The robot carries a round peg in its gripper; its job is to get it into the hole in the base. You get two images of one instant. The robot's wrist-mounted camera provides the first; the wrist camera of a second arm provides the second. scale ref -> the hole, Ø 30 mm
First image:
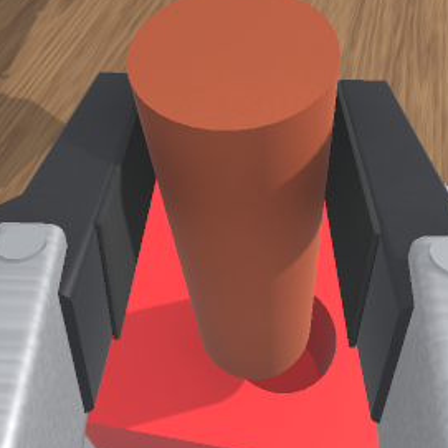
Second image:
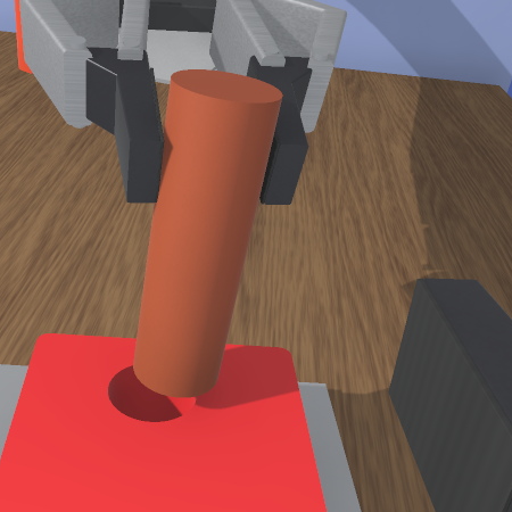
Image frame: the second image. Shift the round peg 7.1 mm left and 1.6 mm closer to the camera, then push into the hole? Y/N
No. Tilt the round peg's top 4° left, pivoting on its tip. Then make that move, and guide it straight in.
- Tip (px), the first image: (254, 321)
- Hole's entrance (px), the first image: (280, 333)
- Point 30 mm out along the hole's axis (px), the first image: (290, 283)
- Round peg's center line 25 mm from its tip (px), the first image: (250, 277)
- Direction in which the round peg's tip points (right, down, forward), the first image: [0.06, 0.65, 0.76]
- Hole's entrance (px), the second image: (152, 390)
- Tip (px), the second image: (175, 369)
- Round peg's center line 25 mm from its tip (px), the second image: (187, 306)
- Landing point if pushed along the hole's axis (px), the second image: (174, 389)
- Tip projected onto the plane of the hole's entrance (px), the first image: (253, 334)
